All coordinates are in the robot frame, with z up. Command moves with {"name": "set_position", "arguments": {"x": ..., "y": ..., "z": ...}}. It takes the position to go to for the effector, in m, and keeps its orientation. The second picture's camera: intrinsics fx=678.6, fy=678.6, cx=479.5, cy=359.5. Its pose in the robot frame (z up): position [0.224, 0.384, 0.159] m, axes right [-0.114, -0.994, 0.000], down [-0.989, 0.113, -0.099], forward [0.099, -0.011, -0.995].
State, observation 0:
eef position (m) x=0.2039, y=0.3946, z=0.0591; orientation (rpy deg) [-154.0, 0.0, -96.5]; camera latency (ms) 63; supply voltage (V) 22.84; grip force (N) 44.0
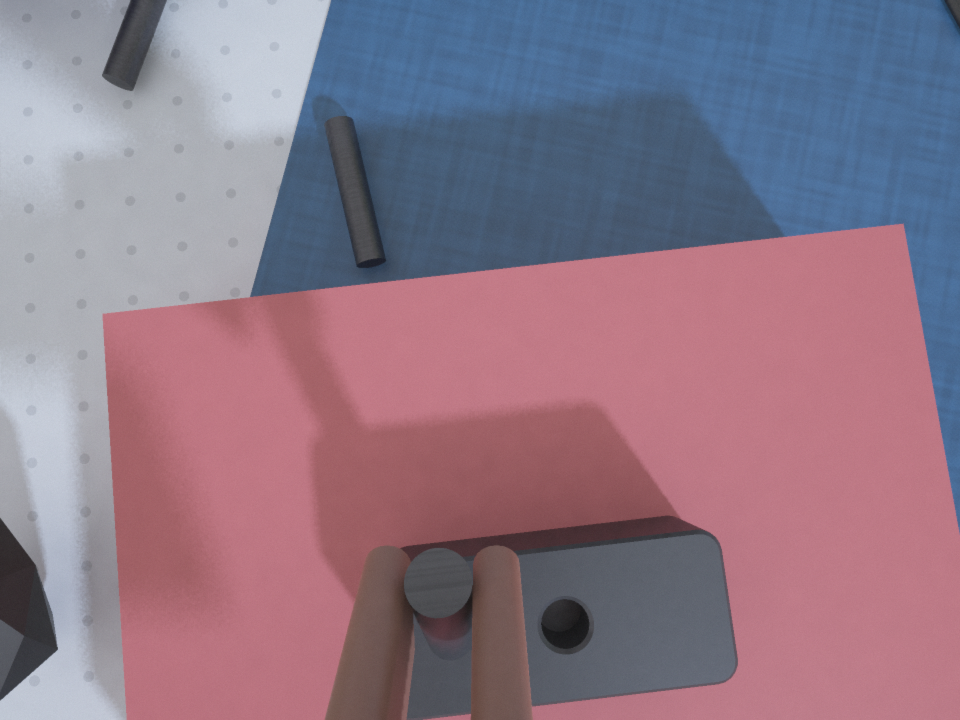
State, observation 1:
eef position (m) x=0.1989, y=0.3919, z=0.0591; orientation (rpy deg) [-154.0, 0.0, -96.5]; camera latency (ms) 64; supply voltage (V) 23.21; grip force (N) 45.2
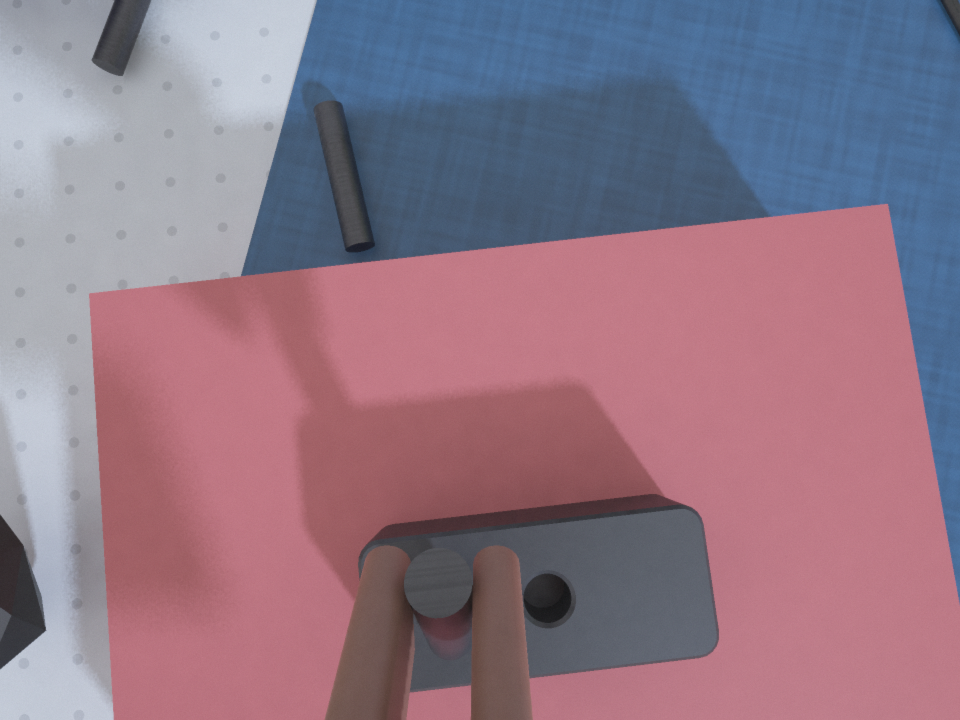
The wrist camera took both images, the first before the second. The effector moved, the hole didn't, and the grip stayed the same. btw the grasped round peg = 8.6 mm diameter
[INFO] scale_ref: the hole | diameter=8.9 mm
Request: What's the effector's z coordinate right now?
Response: 0.0591 m
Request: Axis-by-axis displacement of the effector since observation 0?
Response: x=-0.0050, y=-0.0027, z=0.0000
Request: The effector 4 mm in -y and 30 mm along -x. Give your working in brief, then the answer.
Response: Now at x=0.1989, y=0.3919, z=0.0591
Move by x=-0.0300, y=-0.0040, z=0.0000
x: 0.1989 - 0.0300 = 0.1689
y: 0.3919 - 0.0040 = 0.3879
z: 0.0591 + 0.0000 = 0.0591
So: {"name": "set_position", "arguments": {"x": 0.1689, "y": 0.3879, "z": 0.0591}}
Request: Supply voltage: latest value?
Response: 23.21 V
